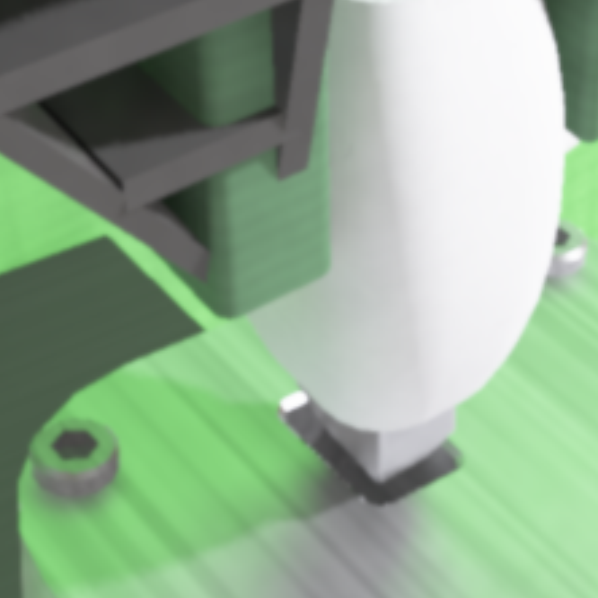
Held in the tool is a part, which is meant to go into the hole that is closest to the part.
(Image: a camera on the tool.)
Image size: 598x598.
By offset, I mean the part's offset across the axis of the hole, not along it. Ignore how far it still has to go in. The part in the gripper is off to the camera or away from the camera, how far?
To the camera, 2 mm.

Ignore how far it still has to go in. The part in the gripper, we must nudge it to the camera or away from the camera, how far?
Away from the camera, 2 mm.

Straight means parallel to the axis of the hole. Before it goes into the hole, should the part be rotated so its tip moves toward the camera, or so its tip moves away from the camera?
It should be rotated so its tip moves toward the camera.

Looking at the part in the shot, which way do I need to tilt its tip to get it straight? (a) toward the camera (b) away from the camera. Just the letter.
a

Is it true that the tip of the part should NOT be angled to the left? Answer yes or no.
no

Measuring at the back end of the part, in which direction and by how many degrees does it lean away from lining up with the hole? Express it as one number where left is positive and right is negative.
+4.0°

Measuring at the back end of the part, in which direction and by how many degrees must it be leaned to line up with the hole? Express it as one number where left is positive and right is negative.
-4.0°
